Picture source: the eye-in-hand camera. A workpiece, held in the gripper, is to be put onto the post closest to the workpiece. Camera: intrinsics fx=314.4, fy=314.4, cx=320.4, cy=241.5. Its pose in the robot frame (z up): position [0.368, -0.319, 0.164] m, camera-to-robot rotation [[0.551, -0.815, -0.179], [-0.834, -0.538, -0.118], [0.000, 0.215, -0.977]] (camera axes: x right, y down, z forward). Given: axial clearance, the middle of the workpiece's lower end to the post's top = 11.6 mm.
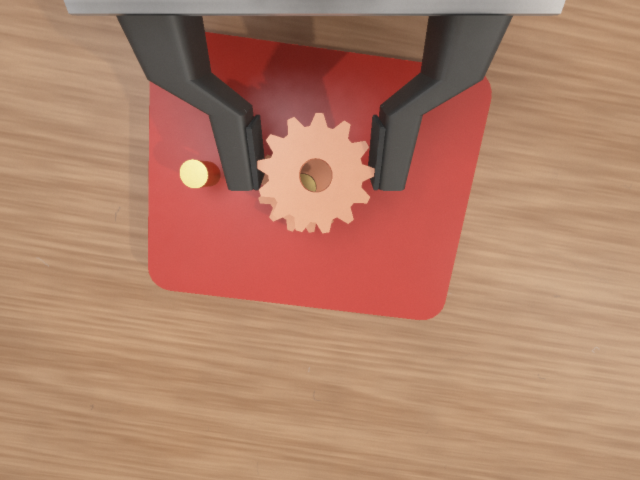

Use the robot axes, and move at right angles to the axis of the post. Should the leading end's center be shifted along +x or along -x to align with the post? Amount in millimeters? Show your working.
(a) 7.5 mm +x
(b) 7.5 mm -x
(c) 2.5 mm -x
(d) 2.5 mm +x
Move right ≈ -5.9 mm, along [0.55, -0.83, 0.00]
Move down in the image ≈ 5.1 mm, along [-0.83, -0.55, 0.00]
x: -5.9 × 0.55 + 5.1 × -0.83 = -7.5 mm
Answer: b

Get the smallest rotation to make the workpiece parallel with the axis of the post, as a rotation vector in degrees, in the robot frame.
[0, -1, 0]

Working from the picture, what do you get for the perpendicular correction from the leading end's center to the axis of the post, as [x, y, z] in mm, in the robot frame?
[-7.5, 2.2, 0.0]

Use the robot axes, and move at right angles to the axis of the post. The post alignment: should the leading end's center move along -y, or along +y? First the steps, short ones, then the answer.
Move right ≈ -5.9 mm, along [0.55, -0.83, 0.00]
Move down in the image ≈ 5.1 mm, along [-0.83, -0.55, 0.00]
y: -5.9 × -0.83 + 5.1 × -0.55 = 2.1 mm
Answer: +y

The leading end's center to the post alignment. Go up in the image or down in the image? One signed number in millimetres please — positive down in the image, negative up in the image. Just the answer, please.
5.1

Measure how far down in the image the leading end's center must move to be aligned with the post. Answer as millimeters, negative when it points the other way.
5.1
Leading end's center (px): (315, 175)
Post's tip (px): (301, 188)
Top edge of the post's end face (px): (301, 173)
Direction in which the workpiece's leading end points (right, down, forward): [-0.01, -0.20, 0.98]
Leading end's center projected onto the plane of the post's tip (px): (316, 175)
